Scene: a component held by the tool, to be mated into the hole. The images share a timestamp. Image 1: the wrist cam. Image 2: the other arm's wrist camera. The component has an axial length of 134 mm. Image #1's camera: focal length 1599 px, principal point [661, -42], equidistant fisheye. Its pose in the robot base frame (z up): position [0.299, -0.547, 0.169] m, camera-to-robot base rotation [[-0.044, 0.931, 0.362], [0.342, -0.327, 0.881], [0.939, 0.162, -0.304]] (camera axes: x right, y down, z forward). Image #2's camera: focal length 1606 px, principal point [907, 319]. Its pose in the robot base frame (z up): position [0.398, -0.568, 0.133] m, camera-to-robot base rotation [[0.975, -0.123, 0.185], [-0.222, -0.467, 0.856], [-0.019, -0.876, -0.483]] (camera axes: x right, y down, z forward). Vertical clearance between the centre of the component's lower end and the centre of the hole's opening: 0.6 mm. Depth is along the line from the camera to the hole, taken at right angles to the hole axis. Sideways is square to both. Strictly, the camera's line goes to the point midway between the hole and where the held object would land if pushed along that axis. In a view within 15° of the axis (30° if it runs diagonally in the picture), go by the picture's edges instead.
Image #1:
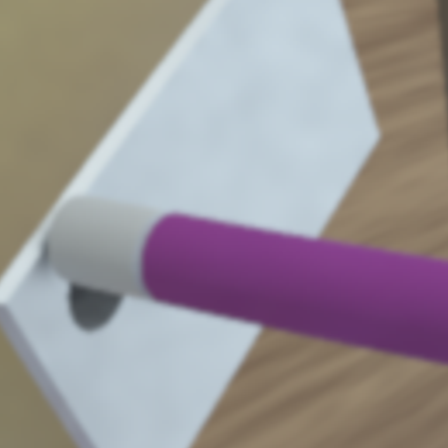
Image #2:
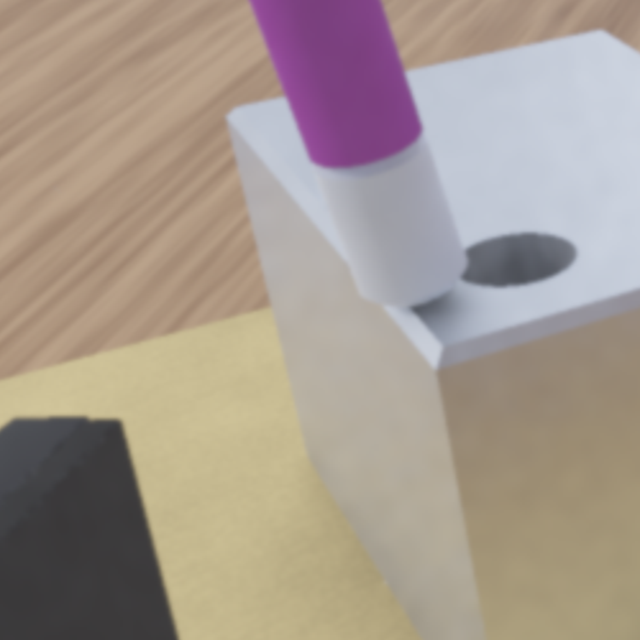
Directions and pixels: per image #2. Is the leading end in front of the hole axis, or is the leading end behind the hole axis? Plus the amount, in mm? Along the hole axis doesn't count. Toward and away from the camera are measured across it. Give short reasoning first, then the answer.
Image #2: leading end at [416, 284], hole at [515, 259]
Image #1: leading end at [71, 236], hole at [99, 283]
Let g be the gap along the axis, d the offset away from image #2's camera, and s the offset to the right in image #2
s ≈ -8.3 mm
In image #2 it looks -1.0 mm out along the axis: 0.9 g + 0.43 d + 0.01 s = -1.0
In image #1 it looks -3.5 mm across the axis (down is positive): -0.71 d + 0.71 s = -3.5
Solving: g = 0.6 mm, d = -3.4 mm
So: in front, 3.4 mm
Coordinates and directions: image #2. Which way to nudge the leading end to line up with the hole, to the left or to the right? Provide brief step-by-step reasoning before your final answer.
Leading end at [416, 284], hole at [515, 259]
Gap along the axis ≈ 0.6 mm
Pushed straight in, it lands at [418, 290]
Its miss has a component of 101.0 px to the left
Scale that way ≈ 12.14 px/mm
Offset = 101.0 / 12.14 = 8.3 mm
So: right
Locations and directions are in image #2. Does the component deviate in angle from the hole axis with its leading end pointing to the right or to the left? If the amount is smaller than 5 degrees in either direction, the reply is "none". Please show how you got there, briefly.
Leading end at [416, 284]
20 mm back along its center line: [339, 65]
If it were straight, that would be at [373, 56]
The difference has a component of 35.6 px to the left
At about 13.58 px/mm, that's 35.6 / 13.58 = 2.6 mm
Its tail end leans asin(2.6 / 20) = 7° that way, so its leading end points to the right
So: right
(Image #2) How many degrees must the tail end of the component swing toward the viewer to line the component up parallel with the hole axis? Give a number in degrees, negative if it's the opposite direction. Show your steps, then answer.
If it were straight, the component would be seen about 64° from end-on
It's seen about 63° from end-on
Its tail end leans 64 - 63 = 1° toward the viewer, so its leading end points away from the viewer
So: -1
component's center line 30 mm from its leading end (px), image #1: [310, 286]
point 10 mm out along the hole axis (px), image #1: [175, 308]
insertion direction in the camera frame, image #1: [-0.94, -0.16, 0.30]
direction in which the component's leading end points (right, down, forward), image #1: [-0.92, -0.06, 0.39]
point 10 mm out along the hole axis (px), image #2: [498, 152]
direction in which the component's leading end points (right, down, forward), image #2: [0.13, 0.83, 0.54]
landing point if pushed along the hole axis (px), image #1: [66, 235]
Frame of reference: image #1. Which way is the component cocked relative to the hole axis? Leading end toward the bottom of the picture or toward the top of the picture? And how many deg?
down, 4 degrees
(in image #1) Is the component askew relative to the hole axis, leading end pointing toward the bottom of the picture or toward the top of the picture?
down
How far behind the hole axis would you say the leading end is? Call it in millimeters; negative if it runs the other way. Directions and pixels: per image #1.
-8.2
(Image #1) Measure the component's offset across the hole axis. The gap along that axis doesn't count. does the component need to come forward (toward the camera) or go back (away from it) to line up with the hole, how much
back, 8.2 mm
